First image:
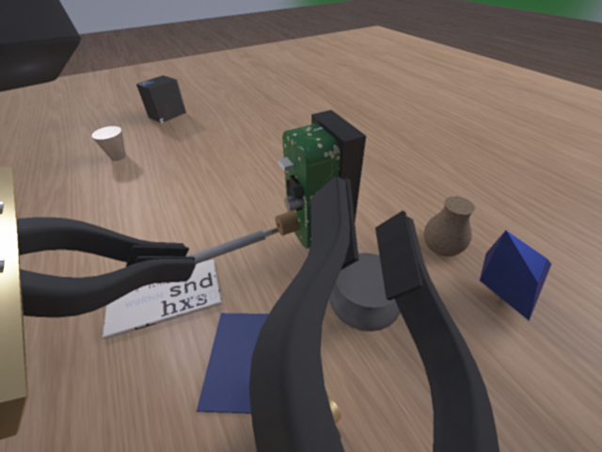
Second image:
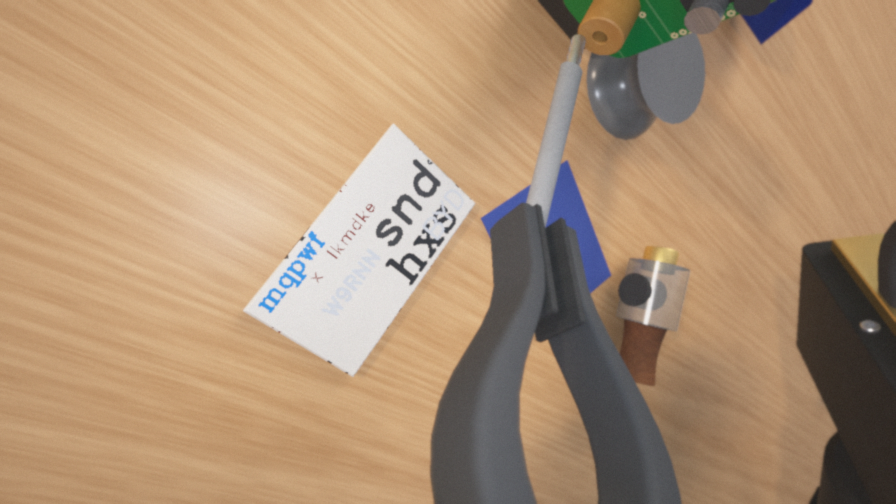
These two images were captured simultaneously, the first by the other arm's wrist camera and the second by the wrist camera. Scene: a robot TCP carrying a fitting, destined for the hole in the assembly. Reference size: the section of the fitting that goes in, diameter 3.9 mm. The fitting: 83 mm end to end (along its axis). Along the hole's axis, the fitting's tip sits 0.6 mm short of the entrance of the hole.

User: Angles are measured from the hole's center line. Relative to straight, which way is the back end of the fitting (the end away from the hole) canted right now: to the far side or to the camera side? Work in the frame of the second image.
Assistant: Camera side
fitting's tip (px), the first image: [276, 229]
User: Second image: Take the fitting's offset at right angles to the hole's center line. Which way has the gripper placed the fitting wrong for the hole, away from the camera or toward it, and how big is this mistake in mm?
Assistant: Away from the camera, 3.2 mm.
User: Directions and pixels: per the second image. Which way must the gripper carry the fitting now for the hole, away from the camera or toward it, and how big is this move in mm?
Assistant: Toward the camera, 3.2 mm.
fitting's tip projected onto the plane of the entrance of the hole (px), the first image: [277, 229]
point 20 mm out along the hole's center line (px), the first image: [247, 236]
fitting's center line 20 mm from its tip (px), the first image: [247, 240]
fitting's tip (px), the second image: [578, 39]
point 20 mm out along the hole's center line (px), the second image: [567, 97]
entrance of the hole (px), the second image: [599, 37]
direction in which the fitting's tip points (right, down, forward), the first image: [0.81, -0.29, 0.51]
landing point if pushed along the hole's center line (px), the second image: [579, 37]
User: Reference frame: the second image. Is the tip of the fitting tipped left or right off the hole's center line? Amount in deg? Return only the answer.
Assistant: left, 13°
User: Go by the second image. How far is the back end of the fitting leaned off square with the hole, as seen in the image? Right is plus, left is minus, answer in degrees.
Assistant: 13°
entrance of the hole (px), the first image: [278, 226]
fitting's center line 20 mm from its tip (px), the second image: [563, 101]
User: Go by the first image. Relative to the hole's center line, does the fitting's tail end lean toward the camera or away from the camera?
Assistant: toward
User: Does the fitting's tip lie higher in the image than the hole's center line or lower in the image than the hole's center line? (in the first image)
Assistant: lower
